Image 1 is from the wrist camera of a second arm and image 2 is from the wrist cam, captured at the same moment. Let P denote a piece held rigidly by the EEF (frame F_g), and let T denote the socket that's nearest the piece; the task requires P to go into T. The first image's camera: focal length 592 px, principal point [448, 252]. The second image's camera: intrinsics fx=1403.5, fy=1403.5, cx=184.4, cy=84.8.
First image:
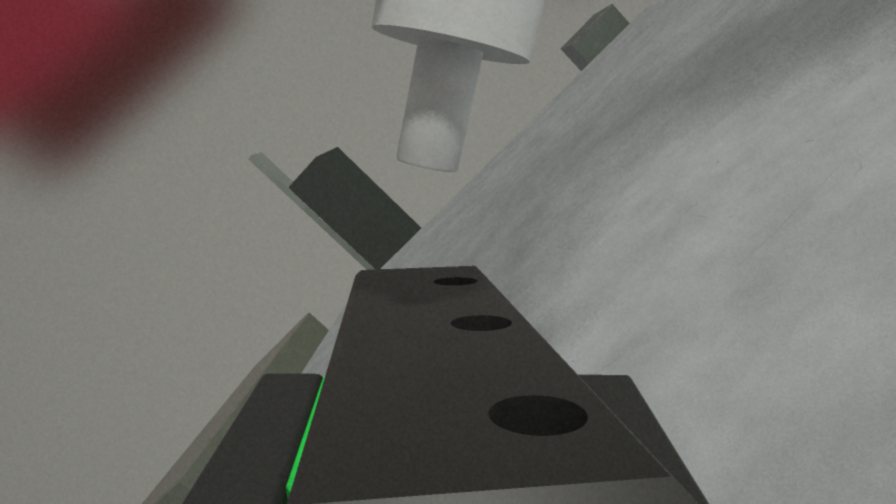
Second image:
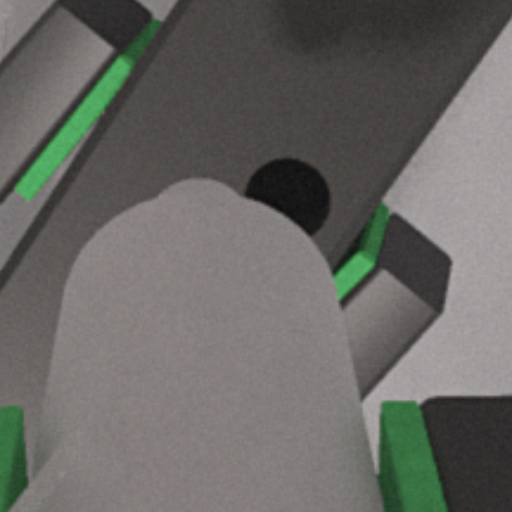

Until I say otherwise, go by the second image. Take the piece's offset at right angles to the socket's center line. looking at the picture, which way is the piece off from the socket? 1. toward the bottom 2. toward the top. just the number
2
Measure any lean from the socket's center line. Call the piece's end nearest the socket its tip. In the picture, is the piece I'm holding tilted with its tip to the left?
Yes
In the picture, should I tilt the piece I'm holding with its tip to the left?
No
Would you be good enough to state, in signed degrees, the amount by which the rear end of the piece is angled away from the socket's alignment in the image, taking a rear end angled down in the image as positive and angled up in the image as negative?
+12.2°
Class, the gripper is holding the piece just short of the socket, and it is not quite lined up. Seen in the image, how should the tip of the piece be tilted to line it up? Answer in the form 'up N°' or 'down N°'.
down 12.2°
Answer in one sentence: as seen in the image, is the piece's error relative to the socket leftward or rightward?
Its error is leftward.
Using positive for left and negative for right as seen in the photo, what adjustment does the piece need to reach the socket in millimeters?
-7 mm
